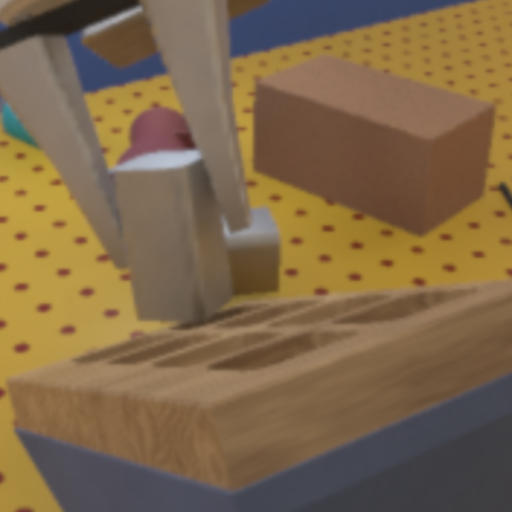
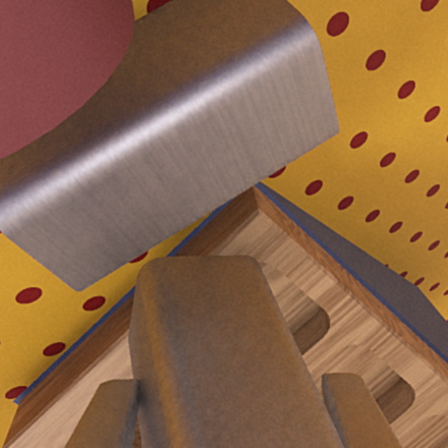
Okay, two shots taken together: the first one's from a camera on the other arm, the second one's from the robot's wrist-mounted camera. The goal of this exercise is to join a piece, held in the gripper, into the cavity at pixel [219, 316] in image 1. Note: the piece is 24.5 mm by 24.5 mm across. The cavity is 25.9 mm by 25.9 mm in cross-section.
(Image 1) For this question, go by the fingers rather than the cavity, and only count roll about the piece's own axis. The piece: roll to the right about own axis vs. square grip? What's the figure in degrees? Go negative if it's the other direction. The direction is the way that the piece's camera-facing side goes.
-11.8
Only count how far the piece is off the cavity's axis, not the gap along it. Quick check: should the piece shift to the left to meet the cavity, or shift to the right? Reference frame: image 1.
It should shift to the right.
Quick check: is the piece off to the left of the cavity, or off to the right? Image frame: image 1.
It's off to the left.
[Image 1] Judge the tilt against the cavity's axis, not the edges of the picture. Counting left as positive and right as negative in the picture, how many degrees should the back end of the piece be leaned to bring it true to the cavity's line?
6.3°
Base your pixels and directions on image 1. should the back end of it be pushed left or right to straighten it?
left
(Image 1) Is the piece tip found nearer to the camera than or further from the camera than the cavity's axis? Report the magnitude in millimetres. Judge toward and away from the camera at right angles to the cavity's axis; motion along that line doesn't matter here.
13.8 mm further
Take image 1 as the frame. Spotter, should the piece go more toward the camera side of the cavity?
Yes
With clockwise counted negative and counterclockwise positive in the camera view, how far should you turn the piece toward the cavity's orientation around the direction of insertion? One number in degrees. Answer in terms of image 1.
-35.6°
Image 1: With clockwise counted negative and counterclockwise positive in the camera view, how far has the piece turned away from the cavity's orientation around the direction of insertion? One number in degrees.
+35.6°
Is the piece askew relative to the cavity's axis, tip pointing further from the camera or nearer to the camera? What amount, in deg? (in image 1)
13.7° further
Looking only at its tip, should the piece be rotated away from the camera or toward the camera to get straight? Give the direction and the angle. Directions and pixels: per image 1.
Toward the camera, 13.7°
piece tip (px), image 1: x=186, y=307
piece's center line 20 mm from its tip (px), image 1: x=176, y=245
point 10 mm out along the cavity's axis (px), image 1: x=210, y=284
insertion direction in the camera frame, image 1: [0.26, 0.97, 0.01]
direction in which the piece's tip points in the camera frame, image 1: [0.12, 0.97, 0.23]
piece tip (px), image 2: x=194, y=304
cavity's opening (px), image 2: x=257, y=328
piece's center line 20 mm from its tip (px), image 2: x=217, y=386
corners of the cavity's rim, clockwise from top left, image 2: x=171, y=332, x=259, y=252, x=339, y=323, x=255, y=396
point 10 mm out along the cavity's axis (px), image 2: x=263, y=359
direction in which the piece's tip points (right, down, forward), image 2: [-0.29, -0.48, 0.83]
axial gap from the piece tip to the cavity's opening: 4.1 mm
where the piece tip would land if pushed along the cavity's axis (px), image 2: x=194, y=292
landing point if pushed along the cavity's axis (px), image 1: x=189, y=320
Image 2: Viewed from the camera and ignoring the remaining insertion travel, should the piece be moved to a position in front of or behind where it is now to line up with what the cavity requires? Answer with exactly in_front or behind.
behind
